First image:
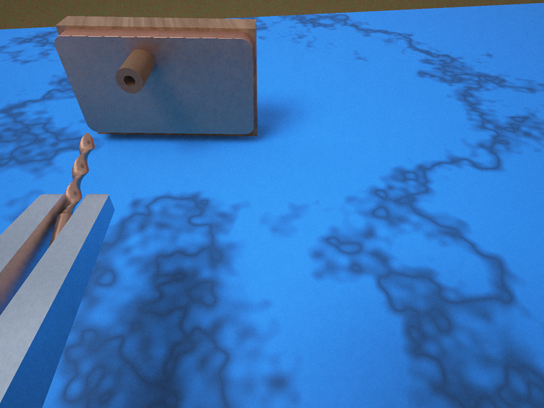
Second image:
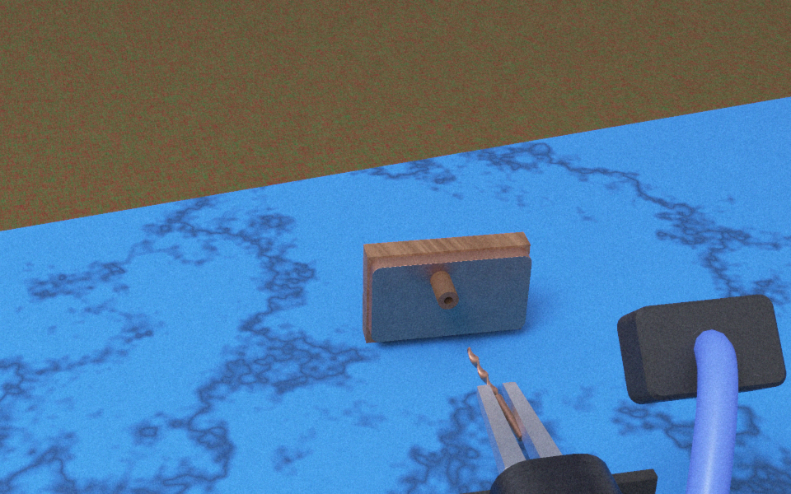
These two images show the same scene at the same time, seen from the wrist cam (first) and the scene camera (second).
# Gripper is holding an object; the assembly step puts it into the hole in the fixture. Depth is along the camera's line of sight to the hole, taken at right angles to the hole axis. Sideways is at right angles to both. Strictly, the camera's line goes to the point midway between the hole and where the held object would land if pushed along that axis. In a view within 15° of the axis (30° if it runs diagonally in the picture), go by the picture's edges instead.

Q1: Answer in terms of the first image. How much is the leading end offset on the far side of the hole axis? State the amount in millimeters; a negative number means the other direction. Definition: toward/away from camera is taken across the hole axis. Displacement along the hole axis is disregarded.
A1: -1
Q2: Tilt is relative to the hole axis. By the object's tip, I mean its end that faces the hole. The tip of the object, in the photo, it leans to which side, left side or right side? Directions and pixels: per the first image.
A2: left
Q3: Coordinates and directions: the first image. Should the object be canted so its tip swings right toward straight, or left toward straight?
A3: Right
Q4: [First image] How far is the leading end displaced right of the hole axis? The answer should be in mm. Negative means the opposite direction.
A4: -1
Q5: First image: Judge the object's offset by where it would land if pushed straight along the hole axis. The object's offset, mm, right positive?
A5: -1 mm
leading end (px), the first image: x=89, y=138
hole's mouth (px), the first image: x=129, y=81
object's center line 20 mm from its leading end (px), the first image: x=77, y=181
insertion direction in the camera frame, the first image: [0.00, -0.70, 0.71]
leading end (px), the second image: x=468, y=350
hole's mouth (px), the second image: x=448, y=300
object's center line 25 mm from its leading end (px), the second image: x=489, y=385
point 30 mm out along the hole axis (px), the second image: x=462, y=335
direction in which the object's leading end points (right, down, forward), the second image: [-0.34, -0.58, 0.74]
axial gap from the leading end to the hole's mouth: 44 mm
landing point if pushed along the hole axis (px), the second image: x=448, y=298
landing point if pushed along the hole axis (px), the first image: x=128, y=78
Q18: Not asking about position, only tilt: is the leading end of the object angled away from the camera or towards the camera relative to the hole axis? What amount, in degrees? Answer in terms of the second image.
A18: 8° towards
